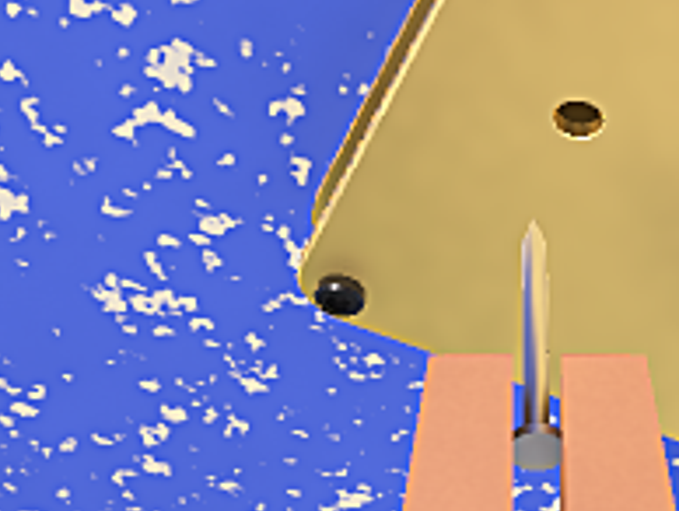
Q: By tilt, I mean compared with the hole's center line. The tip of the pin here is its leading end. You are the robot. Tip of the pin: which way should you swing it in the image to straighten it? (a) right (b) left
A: a

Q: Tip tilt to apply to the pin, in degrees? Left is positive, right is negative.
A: -7°

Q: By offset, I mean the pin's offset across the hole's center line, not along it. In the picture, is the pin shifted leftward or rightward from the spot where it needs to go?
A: It's shifted leftward.

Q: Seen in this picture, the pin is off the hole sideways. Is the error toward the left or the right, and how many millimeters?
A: Toward the left, 2.7 mm

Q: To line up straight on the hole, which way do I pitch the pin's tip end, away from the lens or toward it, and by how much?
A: Toward the lens, 7°

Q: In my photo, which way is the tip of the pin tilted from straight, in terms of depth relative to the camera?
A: Away from the camera

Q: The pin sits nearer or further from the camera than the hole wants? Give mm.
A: Nearer, 2.9 mm.

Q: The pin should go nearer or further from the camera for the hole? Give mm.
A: Further, 2.9 mm.

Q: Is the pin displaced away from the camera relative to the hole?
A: No
